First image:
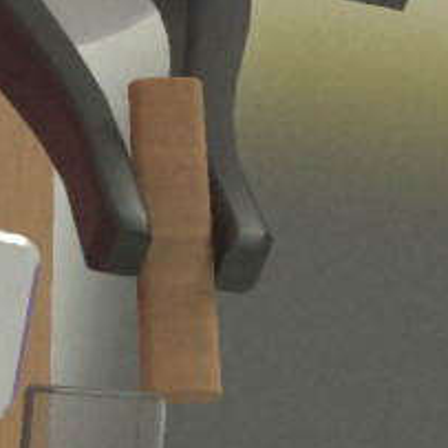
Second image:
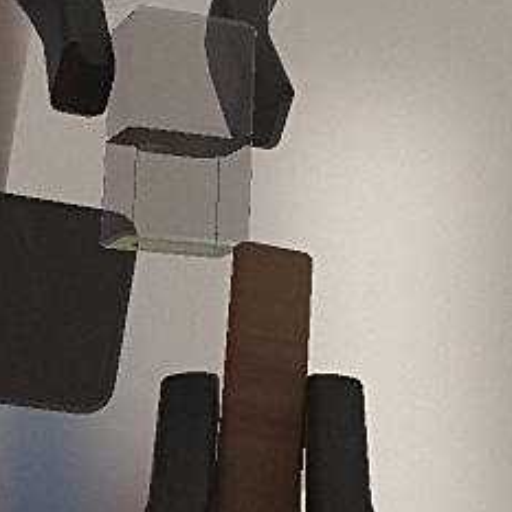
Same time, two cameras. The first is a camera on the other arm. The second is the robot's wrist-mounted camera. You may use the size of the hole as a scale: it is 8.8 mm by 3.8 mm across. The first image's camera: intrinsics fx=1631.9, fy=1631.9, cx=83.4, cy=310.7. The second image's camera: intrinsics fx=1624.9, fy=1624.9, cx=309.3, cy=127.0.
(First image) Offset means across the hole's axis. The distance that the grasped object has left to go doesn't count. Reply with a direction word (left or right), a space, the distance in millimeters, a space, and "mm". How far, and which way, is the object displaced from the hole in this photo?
right 9 mm

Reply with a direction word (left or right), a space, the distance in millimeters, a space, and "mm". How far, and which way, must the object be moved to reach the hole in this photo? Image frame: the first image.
left 9 mm

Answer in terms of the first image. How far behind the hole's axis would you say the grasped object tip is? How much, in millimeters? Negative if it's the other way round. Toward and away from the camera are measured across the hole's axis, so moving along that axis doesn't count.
+6

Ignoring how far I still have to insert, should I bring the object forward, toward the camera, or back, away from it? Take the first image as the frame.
I should bring it forward.

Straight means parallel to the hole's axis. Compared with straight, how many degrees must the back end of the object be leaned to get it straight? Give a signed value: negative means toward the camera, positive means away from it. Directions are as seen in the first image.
-13.5°

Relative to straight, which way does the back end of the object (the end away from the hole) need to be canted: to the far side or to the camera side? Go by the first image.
Camera side

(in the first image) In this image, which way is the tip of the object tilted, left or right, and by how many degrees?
Right, 6.6 degrees

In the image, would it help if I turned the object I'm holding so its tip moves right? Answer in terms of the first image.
No

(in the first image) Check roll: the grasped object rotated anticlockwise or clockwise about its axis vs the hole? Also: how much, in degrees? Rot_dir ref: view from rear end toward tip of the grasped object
4.7° anticlockwise

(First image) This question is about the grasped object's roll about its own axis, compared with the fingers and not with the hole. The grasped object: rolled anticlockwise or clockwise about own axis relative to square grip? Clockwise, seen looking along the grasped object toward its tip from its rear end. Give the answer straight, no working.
clockwise
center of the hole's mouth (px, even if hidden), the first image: [97, 392]
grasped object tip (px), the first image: [181, 399]
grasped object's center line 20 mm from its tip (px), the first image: [172, 222]
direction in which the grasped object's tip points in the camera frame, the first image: [0.03, 0.92, -0.39]
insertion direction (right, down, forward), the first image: [-0.08, 0.98, -0.16]
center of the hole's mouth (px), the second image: [174, 247]
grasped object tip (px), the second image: [273, 251]
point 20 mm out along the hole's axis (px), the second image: [165, 448]
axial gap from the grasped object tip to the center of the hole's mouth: 1 mm
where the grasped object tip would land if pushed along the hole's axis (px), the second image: [273, 244]
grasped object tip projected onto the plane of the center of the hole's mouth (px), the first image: [181, 406]

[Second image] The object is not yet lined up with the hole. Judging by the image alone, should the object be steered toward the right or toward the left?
Toward the left

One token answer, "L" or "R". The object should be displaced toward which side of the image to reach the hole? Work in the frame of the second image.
L
